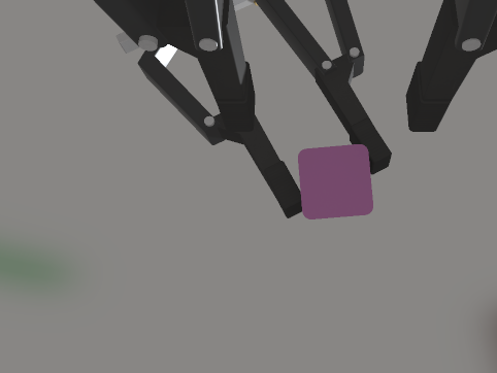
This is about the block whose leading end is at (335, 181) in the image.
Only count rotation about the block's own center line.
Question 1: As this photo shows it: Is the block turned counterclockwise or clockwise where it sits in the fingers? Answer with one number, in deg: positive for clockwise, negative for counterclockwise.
22
